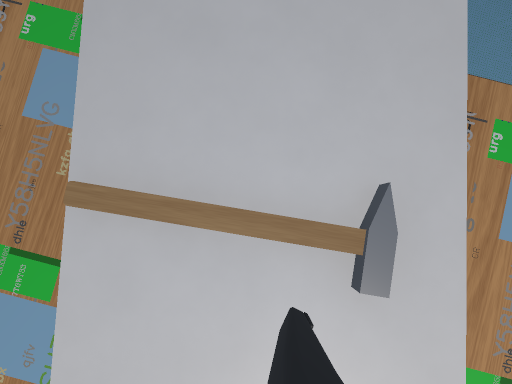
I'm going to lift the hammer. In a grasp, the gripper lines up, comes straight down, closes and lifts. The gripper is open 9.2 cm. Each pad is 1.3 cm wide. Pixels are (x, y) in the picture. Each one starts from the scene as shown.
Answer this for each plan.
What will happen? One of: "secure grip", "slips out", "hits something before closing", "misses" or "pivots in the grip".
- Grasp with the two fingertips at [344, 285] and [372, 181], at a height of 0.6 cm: secure grip
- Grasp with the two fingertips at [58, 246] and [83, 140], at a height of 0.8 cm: pivots in the grip
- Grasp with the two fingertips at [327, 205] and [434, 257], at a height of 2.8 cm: misses
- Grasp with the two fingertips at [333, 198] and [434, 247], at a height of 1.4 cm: secure grip
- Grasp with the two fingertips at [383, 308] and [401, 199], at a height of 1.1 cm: slips out
